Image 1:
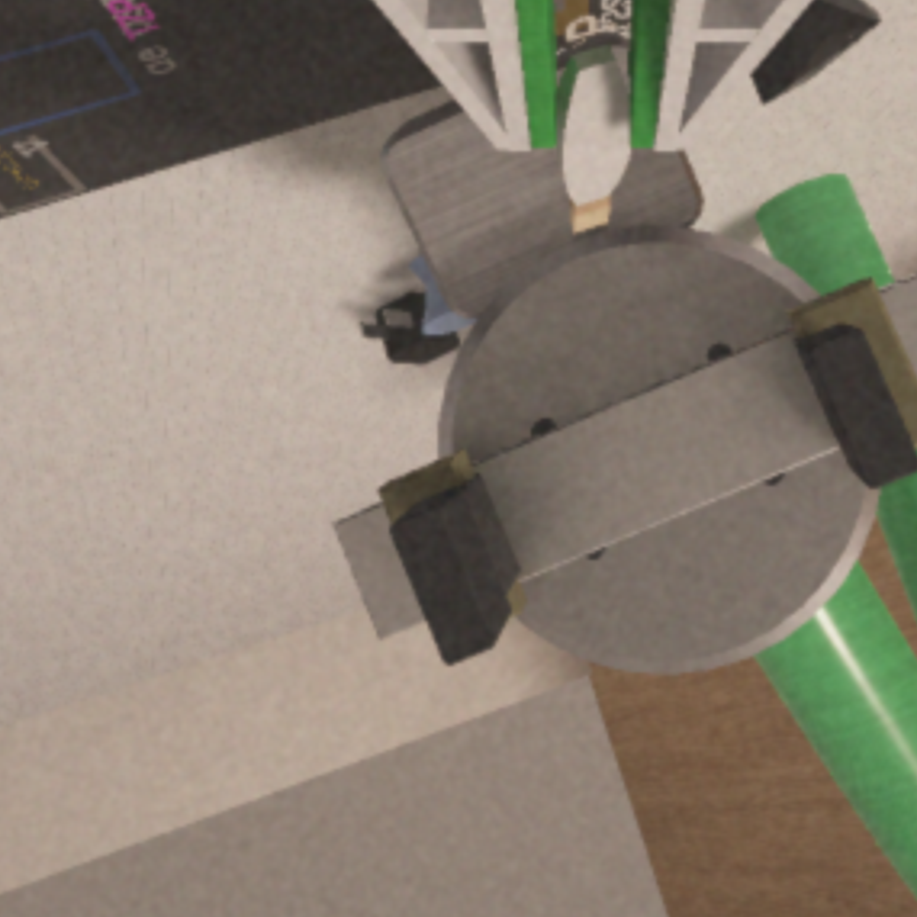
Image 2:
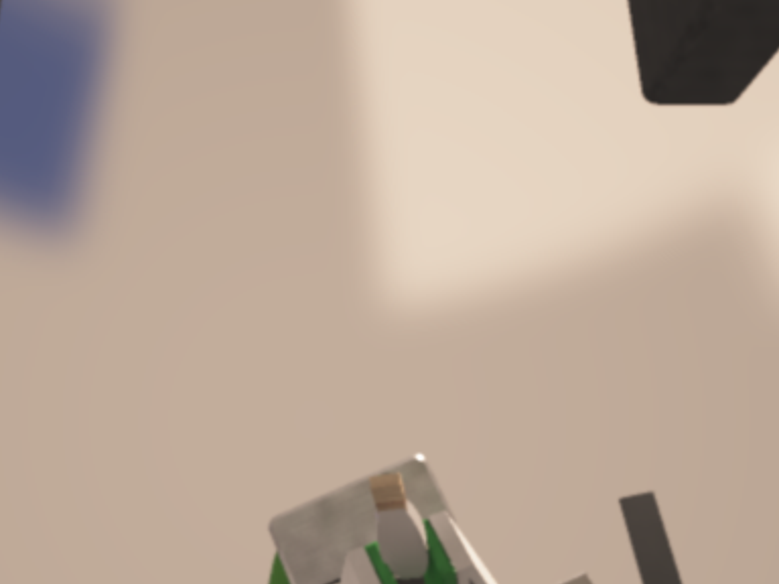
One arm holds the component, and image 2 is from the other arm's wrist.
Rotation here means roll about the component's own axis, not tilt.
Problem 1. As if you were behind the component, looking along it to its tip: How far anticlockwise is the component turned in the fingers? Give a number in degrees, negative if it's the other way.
19.5

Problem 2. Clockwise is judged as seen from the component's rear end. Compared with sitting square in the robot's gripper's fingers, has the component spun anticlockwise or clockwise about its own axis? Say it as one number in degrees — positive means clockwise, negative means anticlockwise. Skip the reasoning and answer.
-19.5

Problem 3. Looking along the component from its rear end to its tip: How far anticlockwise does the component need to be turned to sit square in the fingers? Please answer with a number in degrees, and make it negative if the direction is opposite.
-19.5

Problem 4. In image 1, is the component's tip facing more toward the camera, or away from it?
Away

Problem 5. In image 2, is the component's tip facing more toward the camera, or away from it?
Toward
